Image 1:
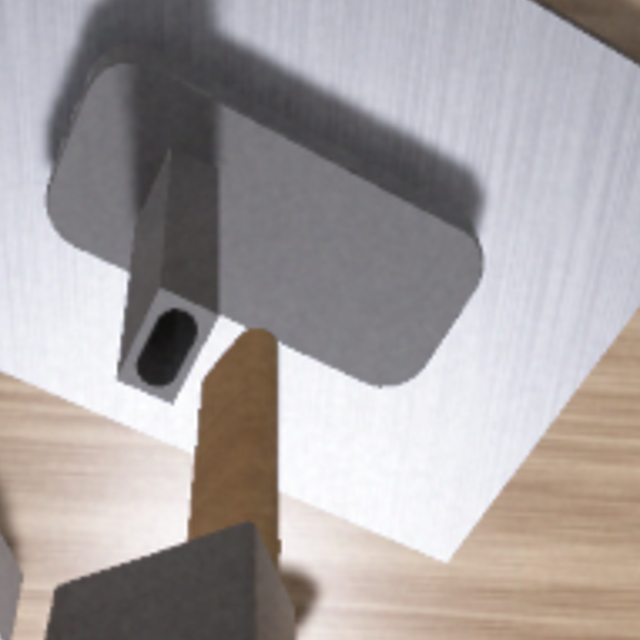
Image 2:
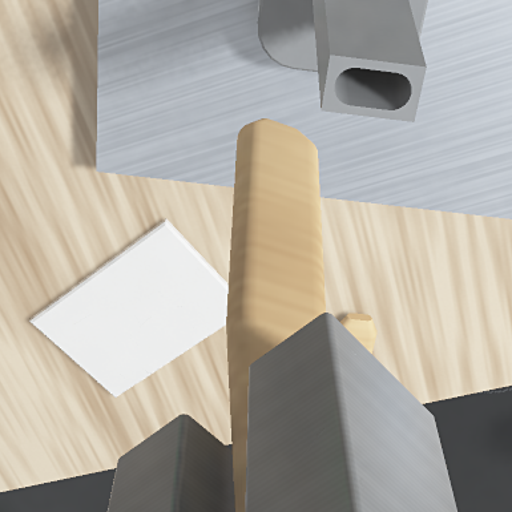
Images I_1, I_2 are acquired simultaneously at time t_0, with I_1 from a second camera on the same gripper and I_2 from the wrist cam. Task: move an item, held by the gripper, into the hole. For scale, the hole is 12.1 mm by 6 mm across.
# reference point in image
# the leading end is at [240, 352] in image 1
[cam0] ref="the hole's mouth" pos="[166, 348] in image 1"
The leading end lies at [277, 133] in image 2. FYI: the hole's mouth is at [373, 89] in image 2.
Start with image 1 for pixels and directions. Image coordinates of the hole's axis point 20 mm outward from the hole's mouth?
[162, 422]
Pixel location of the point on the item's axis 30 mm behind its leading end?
[234, 490]
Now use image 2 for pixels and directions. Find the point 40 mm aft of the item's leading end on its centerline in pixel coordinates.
[277, 310]
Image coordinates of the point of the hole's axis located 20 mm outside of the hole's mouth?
[382, 147]
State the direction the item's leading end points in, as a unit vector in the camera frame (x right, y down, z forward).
[0.00, -0.71, 0.71]
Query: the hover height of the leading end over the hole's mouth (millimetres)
26.1 mm
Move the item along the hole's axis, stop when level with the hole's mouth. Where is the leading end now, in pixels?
[277, 57]
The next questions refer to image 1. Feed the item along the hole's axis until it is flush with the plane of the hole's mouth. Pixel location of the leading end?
[237, 259]
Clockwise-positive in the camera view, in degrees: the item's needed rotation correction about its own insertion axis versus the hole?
-13°
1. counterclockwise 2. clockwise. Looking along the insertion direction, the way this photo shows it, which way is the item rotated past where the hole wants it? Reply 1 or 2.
2
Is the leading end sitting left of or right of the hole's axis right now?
Right
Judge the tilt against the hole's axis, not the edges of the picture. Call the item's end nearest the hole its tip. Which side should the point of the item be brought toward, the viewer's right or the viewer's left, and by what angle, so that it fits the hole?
The viewer's left, 2°
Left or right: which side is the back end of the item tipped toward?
Left
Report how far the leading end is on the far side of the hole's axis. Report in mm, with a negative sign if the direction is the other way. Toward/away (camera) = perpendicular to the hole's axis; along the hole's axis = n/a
-12.8
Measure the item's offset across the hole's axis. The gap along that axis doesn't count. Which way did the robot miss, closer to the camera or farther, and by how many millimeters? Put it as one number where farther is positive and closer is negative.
-12.8 mm
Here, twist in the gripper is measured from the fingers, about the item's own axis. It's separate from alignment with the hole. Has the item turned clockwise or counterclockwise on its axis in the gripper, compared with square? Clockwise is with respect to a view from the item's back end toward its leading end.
Counterclockwise
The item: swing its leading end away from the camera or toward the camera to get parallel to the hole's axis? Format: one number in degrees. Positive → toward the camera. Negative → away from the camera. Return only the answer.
1
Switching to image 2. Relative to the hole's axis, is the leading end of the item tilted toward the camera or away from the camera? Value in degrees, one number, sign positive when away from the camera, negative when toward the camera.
-2
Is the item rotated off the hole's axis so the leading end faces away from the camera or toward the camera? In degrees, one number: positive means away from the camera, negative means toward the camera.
-2
